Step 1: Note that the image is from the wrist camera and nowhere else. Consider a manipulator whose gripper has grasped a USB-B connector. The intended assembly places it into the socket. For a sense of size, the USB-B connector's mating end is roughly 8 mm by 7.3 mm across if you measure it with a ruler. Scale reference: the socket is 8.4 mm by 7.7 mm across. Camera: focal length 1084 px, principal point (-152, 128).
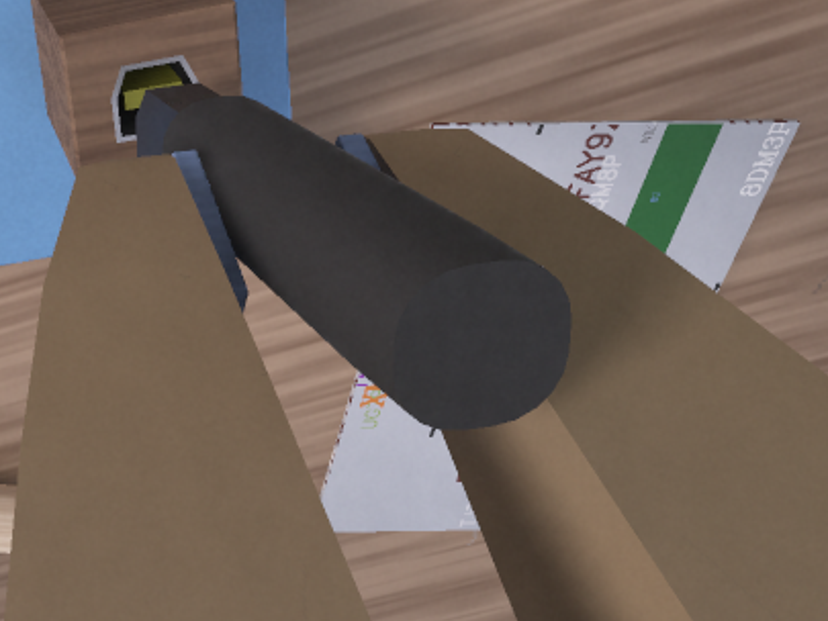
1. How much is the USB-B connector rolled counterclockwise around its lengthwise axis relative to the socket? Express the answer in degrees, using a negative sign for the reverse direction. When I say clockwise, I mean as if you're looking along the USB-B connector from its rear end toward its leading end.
-5
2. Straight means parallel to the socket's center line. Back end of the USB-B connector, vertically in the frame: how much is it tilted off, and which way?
6°, up
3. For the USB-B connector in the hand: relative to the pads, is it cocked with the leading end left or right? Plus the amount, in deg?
left, 5 deg
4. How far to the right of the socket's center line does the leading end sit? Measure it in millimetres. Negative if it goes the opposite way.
0
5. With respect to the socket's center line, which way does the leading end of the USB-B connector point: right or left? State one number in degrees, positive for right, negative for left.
-4
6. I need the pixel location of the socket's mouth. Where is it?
(155, 98)
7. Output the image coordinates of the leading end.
(173, 119)
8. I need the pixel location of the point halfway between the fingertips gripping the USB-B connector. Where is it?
(259, 165)
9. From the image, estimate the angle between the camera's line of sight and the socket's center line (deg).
25 deg
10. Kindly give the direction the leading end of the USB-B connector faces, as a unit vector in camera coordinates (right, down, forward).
[-0.06, -0.26, 0.96]
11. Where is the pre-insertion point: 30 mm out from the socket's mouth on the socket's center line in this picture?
(246, 222)
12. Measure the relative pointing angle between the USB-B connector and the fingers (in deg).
29 deg
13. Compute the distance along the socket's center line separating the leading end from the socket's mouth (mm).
7 mm
